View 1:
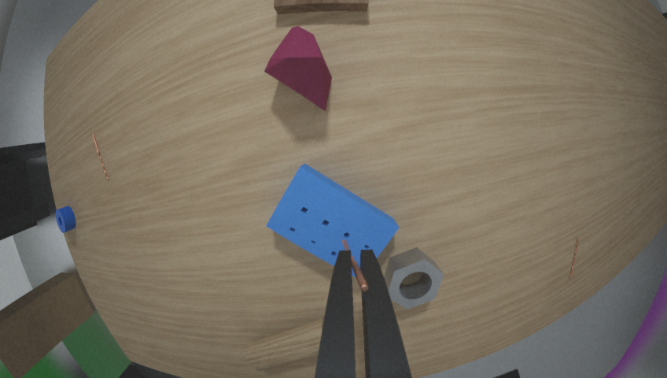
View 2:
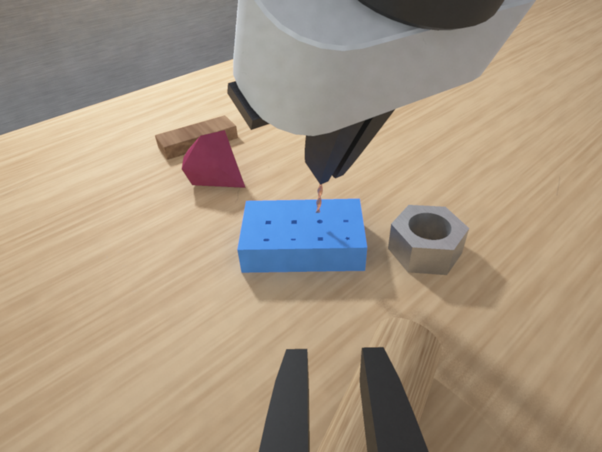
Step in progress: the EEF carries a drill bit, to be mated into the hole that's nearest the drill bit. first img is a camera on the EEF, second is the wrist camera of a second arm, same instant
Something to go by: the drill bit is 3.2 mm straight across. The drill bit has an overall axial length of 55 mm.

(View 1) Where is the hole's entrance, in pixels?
[346, 235]
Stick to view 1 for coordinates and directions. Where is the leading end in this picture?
[344, 240]
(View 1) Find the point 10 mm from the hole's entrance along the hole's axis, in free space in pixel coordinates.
[346, 241]
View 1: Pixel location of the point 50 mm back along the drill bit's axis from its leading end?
[362, 282]
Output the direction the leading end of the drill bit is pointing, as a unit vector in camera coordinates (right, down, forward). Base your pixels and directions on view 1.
[-0.12, -0.13, 0.98]
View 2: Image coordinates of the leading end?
[317, 212]
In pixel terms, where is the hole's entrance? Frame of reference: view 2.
[319, 221]
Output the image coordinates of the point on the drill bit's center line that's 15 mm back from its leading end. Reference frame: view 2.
[320, 190]
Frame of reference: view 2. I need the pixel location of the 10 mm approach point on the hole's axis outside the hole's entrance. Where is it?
[319, 208]
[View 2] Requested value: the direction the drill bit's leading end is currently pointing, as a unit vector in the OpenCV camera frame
[-0.07, 0.83, 0.56]
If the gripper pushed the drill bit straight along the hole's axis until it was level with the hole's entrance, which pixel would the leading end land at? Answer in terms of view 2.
[317, 222]
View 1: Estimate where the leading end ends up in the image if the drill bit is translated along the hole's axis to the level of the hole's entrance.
[344, 235]
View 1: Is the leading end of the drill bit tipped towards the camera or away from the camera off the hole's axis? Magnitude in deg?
away, 2°
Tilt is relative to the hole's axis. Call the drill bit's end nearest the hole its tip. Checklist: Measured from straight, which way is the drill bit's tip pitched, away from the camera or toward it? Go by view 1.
The tip is pitched 2° away from the camera.
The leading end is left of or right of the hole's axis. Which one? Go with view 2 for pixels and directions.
left
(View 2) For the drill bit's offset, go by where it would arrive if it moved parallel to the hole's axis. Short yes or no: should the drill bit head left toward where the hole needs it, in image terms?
No
